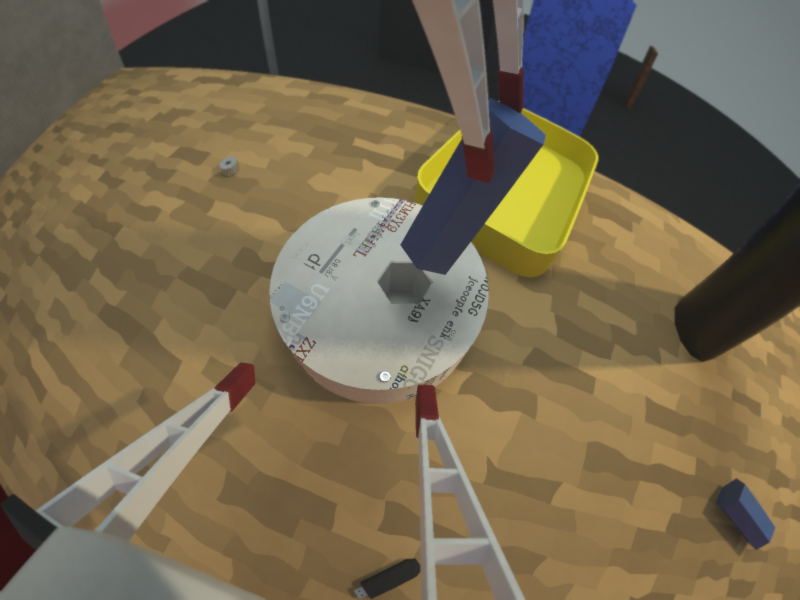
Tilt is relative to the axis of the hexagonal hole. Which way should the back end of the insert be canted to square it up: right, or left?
It should be canted left.
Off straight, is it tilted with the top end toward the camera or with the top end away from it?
Top away
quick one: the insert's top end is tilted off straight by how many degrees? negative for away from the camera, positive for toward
-12°
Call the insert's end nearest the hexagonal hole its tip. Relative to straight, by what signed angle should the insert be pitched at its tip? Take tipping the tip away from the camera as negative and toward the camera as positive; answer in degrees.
-12°
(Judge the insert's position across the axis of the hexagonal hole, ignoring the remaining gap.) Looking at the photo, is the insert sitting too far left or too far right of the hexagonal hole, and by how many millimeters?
Too far right, 11.1 mm
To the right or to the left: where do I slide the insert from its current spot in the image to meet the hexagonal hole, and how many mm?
To the left, 11.1 mm
